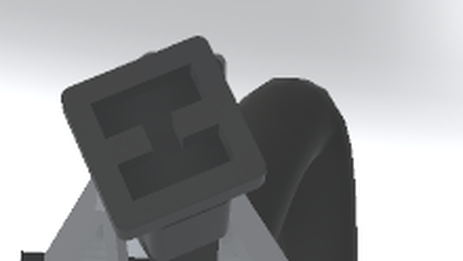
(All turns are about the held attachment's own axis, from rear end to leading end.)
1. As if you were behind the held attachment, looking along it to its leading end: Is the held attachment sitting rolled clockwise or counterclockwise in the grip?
Clockwise
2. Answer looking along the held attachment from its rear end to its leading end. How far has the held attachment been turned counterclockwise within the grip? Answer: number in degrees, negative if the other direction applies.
-26
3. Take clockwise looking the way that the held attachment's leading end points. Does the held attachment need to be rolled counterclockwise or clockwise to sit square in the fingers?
Counterclockwise
